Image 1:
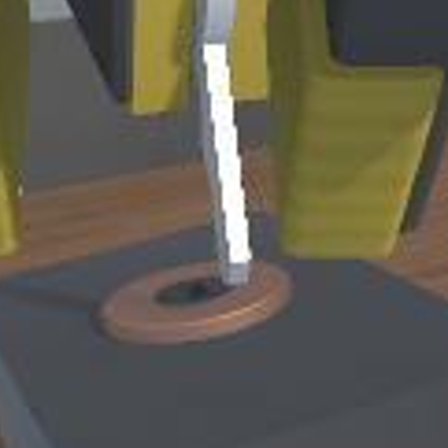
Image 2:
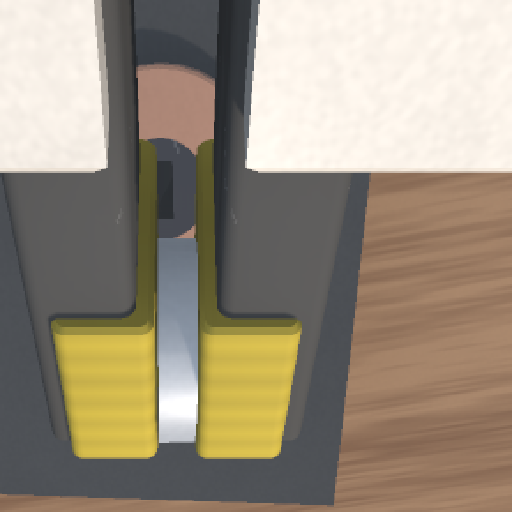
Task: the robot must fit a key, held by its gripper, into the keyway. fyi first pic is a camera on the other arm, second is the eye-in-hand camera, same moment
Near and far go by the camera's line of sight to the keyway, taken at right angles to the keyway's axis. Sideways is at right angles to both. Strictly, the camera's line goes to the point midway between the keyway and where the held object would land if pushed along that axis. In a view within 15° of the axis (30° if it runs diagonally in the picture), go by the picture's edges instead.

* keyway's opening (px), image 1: (194,290)
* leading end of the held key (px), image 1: (236,283)
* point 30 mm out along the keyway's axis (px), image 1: (159,91)
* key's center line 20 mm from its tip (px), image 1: (217,137)
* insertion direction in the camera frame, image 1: [0.19, 0.87, 0.45]
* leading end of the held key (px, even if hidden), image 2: (171,322)
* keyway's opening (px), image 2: (161,190)
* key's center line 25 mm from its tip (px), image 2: (174,333)
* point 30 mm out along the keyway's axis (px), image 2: (131,245)
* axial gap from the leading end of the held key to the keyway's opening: 4.8 mm
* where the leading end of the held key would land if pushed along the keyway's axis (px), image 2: (174,311)
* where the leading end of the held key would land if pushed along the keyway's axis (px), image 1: (241,316)
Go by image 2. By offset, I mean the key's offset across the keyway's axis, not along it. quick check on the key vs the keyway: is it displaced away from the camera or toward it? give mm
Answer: away from the camera, 14.6 mm
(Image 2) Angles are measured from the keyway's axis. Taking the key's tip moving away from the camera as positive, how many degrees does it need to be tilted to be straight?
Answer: -17°
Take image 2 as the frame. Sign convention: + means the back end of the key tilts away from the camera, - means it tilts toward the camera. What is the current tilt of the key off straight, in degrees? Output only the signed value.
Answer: -17
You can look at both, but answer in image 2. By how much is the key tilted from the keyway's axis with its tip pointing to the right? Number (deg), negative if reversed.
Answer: 0
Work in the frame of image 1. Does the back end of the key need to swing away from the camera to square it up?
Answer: No
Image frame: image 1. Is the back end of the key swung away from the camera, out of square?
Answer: Yes
